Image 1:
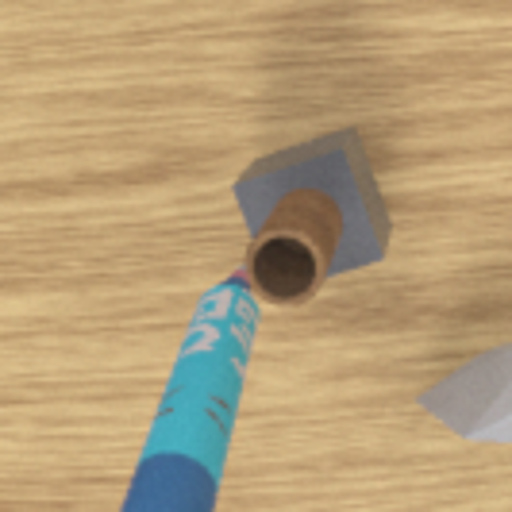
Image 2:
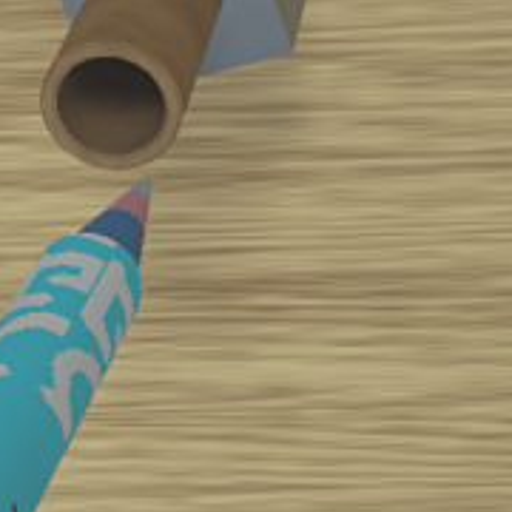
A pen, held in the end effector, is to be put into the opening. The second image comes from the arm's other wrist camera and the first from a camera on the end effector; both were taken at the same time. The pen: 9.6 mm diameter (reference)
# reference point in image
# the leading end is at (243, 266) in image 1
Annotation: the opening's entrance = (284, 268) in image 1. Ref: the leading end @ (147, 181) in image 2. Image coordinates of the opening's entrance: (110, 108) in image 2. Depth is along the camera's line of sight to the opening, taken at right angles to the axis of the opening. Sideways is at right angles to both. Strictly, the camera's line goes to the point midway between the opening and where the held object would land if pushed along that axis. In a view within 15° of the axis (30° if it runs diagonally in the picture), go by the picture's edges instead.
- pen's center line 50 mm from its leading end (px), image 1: (200, 402)
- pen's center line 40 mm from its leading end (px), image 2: (20, 403)
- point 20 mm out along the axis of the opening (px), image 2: (67, 206)
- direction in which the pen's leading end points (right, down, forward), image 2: [0.16, -0.35, 0.92]
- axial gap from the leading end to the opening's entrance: 9 mm
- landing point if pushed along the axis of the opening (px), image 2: (163, 137)
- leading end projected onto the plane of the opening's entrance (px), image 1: (253, 251)
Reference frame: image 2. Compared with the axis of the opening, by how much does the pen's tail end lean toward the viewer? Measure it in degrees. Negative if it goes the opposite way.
2
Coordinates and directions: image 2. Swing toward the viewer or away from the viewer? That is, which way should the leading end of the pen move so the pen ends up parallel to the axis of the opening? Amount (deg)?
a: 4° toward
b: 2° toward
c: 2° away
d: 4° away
b
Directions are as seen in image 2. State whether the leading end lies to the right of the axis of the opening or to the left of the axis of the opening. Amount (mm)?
right, 6 mm
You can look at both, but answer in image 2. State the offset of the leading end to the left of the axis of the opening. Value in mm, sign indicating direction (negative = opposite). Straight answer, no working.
-6
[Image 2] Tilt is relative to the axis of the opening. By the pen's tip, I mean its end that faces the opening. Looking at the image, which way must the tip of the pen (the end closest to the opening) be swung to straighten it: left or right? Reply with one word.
left
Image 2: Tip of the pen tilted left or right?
Right
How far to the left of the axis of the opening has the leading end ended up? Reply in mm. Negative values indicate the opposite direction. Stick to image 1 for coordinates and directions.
6
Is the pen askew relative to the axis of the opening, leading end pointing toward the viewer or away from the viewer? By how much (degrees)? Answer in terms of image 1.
toward, 1°
